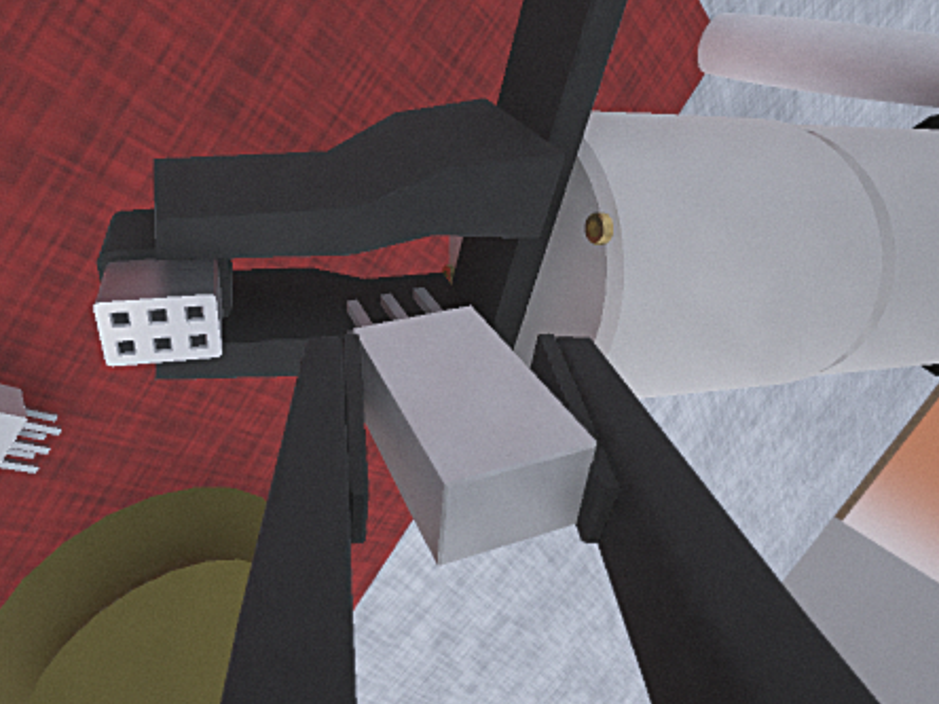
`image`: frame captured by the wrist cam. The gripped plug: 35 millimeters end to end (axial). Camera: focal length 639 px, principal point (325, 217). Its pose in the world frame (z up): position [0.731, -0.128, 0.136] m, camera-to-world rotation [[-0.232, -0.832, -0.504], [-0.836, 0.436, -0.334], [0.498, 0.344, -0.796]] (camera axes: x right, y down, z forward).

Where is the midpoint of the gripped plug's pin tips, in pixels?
(385, 313)
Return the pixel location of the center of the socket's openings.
(160, 331)
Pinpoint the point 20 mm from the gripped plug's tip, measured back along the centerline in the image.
(448, 405)
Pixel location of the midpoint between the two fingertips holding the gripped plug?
(444, 357)
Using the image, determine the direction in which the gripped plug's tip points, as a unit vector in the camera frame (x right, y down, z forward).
[-0.29, -0.41, 0.87]
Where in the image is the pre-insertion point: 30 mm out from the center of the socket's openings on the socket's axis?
(130, 522)
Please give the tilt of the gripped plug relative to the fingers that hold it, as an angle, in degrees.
18
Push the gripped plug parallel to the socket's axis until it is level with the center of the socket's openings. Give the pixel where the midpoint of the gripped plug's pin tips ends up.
(383, 307)
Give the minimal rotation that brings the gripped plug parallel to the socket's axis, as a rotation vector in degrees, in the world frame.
[-10, -2, 1]
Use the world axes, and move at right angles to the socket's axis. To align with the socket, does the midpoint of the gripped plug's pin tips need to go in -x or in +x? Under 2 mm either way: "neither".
+x
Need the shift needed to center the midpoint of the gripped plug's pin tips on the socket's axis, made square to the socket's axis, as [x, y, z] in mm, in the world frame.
[6.5, 28.8, -12.4]
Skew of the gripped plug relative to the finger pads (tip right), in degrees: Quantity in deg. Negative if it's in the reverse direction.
-17
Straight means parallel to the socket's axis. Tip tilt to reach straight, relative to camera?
4° toward the camera.
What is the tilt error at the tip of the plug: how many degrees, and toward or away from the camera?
4° away from the camera
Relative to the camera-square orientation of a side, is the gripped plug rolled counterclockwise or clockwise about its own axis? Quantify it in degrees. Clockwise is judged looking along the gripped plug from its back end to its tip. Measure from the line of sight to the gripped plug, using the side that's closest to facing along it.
30° clockwise
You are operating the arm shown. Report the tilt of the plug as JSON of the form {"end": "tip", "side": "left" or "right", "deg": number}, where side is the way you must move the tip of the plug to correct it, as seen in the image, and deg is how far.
{"end": "tip", "side": "right", "deg": 10}
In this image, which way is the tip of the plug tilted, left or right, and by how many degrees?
Left, 10 degrees
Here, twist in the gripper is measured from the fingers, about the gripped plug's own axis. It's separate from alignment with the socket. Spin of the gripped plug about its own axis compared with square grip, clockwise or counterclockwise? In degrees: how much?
1° counterclockwise
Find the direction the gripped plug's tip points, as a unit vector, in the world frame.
[-0.03, -0.22, -0.97]
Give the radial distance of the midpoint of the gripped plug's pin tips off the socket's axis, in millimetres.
32
